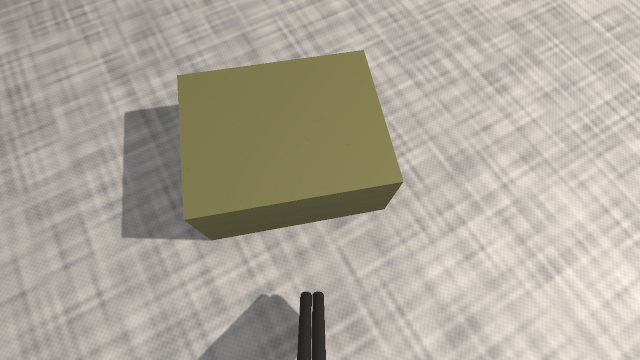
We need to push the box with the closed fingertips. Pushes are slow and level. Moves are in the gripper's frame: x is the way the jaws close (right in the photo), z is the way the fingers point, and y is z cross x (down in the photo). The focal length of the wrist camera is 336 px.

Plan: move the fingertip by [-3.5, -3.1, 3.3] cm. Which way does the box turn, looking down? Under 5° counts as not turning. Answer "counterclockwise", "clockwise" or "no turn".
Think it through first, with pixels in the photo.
The push goes from [311, 313] to [228, 197].
In the photo, it goes mostly up.
The center of mass is at [286, 146]. Projected to the push's height, it's at [288, 154].
The push's line passes left of the center of mass.
Pushing up, left of the center of mass, turns it clockwise.
Answer: clockwise
